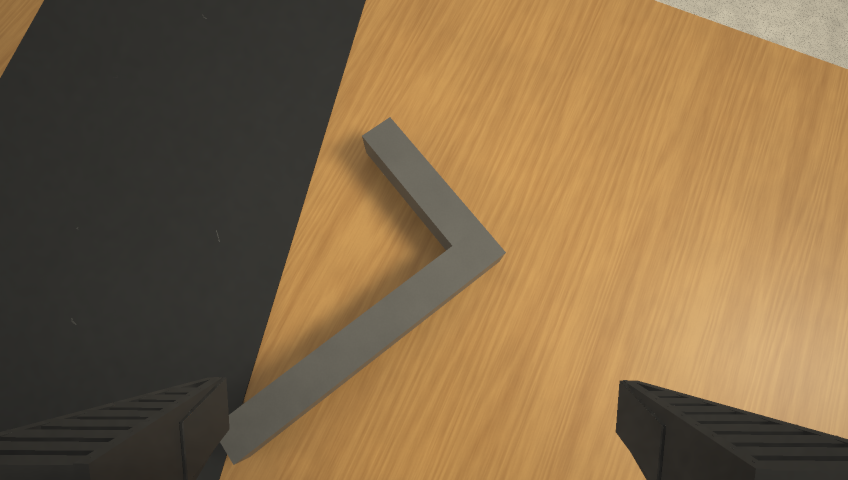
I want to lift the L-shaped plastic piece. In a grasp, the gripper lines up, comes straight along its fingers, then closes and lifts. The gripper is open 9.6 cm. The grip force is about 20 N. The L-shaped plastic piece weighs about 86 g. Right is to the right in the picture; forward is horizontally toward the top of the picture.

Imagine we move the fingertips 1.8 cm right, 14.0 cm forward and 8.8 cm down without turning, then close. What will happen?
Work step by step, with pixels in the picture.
Open fingertips: (366, 110) and (547, 112)
Their height above the table: 3.6 cm
Way in: clear.
Between the pads: nothing. They close 1.4 cm short of it.
Answer: The fingers miss it, and close on air.

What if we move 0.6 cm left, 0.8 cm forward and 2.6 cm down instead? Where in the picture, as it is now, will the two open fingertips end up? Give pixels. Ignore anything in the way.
(247, 369) and (559, 371)

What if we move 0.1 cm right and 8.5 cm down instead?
(314, 389) and (537, 391)

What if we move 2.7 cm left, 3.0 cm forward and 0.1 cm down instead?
(145, 282) and (501, 285)
